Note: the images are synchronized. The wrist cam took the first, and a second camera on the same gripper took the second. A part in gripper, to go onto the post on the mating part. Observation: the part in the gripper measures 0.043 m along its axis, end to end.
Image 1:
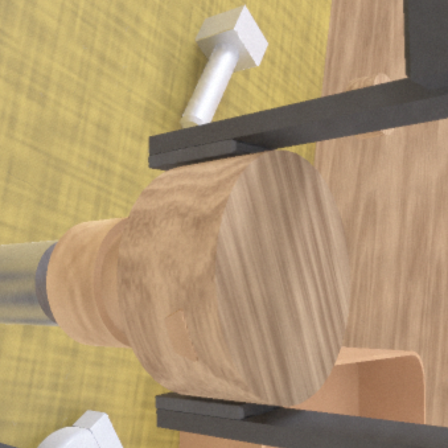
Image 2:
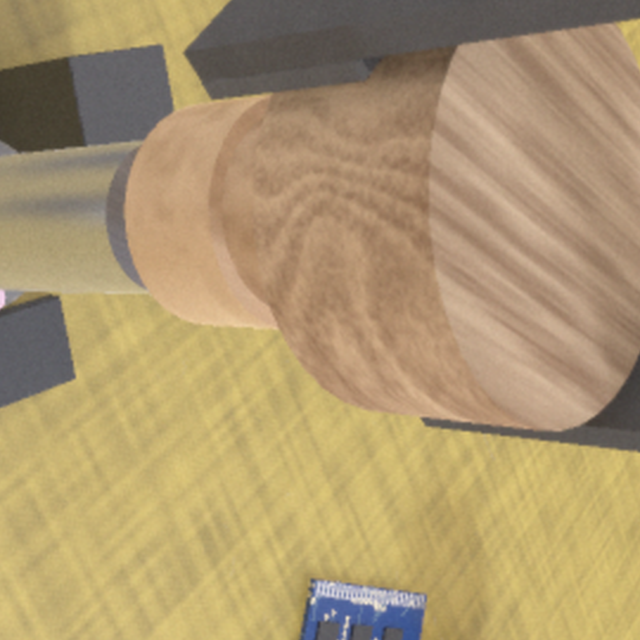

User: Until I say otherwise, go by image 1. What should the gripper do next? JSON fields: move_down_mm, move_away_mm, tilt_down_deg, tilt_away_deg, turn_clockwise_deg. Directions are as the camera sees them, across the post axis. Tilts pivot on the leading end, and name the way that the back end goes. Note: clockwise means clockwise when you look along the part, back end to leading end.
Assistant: {"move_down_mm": -0.2, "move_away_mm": -0.1, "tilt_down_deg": 0, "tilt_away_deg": 0, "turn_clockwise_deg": 0}
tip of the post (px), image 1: (70, 283)
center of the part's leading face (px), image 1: (94, 283)
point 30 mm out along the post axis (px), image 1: (186, 280)
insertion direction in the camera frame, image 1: [-0.75, 0.02, 0.66]
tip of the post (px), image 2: (168, 216)
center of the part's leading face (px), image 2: (210, 214)
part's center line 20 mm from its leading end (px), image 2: (351, 209)
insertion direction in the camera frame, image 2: [-0.75, 0.03, 0.66]
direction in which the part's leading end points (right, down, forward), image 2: [-0.75, 0.02, 0.66]
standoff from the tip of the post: 7 mm
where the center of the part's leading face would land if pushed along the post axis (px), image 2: (167, 215)
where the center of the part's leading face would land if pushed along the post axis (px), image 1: (71, 283)

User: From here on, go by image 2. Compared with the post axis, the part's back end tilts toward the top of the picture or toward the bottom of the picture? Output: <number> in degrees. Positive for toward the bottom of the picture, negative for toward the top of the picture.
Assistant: 0
